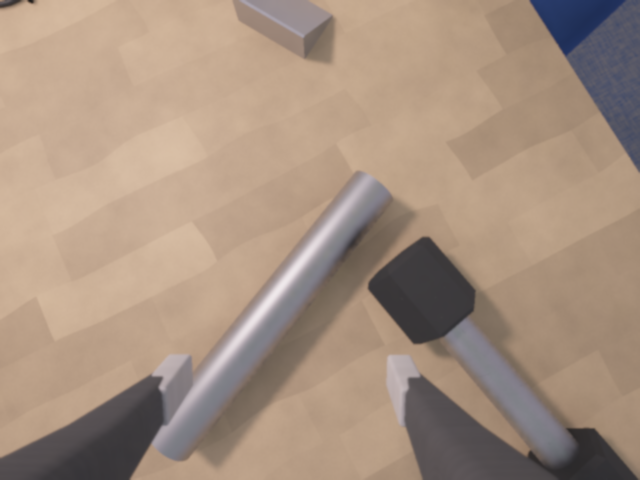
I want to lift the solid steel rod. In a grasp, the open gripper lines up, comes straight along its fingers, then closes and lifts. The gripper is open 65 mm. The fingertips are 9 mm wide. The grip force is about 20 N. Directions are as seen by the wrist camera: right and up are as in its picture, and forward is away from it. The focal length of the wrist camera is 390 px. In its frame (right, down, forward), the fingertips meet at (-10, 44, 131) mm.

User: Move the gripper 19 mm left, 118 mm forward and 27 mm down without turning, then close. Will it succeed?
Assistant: No

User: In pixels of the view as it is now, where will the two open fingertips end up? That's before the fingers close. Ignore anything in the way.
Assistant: (223, 351) and (325, 351)

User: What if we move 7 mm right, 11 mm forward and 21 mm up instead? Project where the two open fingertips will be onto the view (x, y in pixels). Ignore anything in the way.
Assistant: (222, 303) and (400, 303)

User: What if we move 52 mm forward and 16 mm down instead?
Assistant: (229, 368) and (367, 368)
